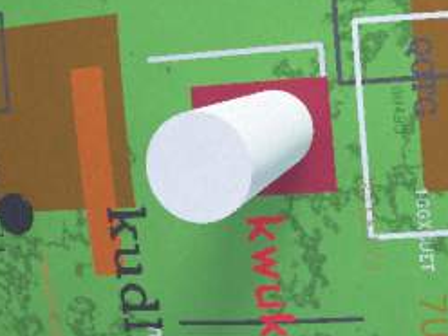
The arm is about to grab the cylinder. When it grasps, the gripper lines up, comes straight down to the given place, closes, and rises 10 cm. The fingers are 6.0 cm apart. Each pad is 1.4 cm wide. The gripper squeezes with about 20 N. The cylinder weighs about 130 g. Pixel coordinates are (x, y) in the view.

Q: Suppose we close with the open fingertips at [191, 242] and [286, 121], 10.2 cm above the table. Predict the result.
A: It's held firmly, and lifts cleanly.
